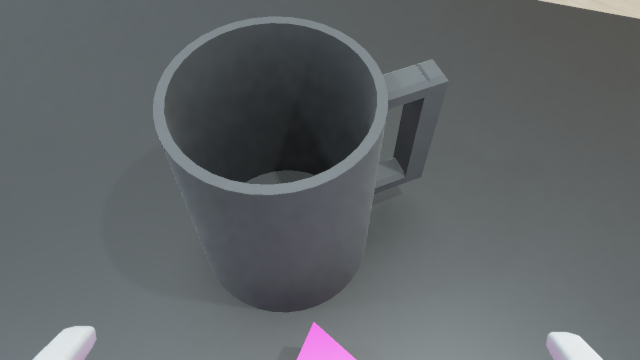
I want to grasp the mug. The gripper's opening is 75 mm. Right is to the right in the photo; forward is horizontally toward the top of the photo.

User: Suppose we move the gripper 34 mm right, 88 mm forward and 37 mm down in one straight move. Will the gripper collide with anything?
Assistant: No.

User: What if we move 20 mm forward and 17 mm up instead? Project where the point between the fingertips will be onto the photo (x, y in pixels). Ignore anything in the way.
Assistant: (321, 180)

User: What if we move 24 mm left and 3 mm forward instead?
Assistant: (181, 319)
